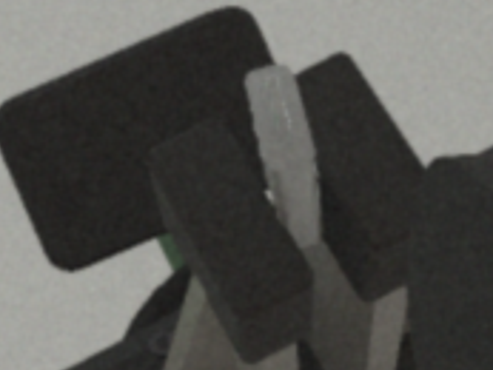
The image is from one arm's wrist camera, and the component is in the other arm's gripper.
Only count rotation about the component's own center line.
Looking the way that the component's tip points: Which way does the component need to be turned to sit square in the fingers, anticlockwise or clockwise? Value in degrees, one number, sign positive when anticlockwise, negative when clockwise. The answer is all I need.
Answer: -15.8
